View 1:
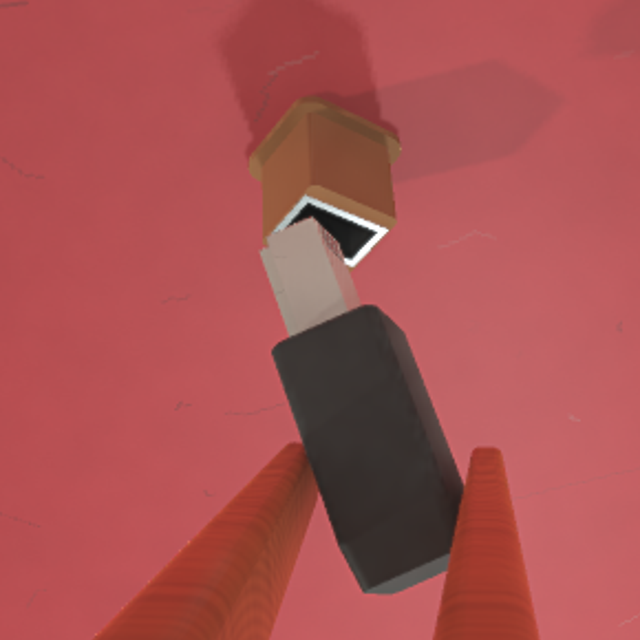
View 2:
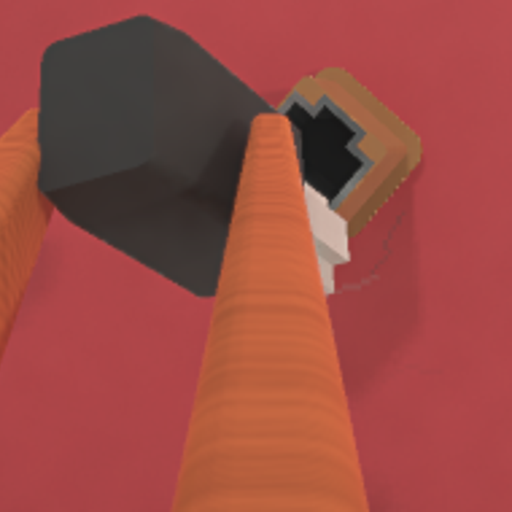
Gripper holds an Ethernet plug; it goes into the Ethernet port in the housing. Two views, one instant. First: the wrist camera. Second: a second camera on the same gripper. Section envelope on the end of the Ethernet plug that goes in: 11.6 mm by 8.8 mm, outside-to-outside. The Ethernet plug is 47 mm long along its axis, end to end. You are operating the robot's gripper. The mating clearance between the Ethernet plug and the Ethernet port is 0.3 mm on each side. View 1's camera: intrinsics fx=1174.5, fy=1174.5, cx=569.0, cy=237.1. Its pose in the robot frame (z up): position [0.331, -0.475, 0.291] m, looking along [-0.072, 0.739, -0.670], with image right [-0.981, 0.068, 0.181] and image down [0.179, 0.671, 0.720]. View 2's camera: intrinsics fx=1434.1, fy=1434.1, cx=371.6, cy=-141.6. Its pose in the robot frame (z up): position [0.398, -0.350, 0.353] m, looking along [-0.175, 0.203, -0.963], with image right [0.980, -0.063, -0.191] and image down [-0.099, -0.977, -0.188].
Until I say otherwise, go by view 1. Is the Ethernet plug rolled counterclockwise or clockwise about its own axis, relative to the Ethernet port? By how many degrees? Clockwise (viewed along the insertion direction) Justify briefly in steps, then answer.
Across its tip, its midline runs from (272, 251) to (332, 225)
Matched to the Ethernet port, that would run from (284, 254) to (321, 222)
So it's rolled about 36° clockwise
=> Clockwise, 36 deg
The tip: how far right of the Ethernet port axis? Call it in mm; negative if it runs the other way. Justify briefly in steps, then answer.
Tip at (302, 238), Ethernet port at (330, 231)
Gap along the axis ≈ 12.0 mm
Pushed straight in, it lands at (300, 178)
Its miss has a component of 26.8 px left
Scale that way ≈ 7.03 px/mm
Offset = 26.8 / 7.03 = 3.8 mm
=> -3.8
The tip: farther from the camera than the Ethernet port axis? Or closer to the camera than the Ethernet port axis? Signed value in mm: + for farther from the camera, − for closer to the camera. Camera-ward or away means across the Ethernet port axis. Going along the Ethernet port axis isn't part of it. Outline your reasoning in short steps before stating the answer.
View 1: tip at (302, 238), Ethernet port at (330, 231)
View 2: tip at (307, 252), Ethernet port at (311, 153)
Let g be the gap along the axis, d the offset away from view 1's camera, and s the offset to the right in view 1
s ≈ -3.8 mm
In view 1 it looks 0.7 mm out along the axis: 0.72 g + 0.7 d + 0.01 s = 0.7
In view 2 it looks 11.7 mm across the axis (down is positive): -0.99 d - 0.17 s = 11.7
Solving: g = 11.9 mm, d = -11.2 mm
=> -11.2
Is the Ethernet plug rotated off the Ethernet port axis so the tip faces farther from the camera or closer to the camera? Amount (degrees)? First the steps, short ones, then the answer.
If it were straight, the Ethernet plug would be seen about 46° from end-on
It's seen about 67° from end-on
Its back end leans 67 - 46 = 21° farther from the camera, so its tip points closer to the camera
=> Closer, 21 deg
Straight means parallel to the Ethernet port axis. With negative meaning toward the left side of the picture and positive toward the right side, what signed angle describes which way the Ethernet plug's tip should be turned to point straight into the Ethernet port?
+16°
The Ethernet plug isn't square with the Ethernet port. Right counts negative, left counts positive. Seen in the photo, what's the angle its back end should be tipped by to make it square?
16°
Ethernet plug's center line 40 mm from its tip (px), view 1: (405, 517)
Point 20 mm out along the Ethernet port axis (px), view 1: (336, 335)
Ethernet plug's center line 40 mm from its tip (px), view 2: (134, 128)
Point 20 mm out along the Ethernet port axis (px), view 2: (272, 154)
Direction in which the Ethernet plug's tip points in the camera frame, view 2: [0.40, 0.52, 0.76]
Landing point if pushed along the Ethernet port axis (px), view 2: (328, 245)
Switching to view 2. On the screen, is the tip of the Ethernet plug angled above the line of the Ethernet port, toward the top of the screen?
No
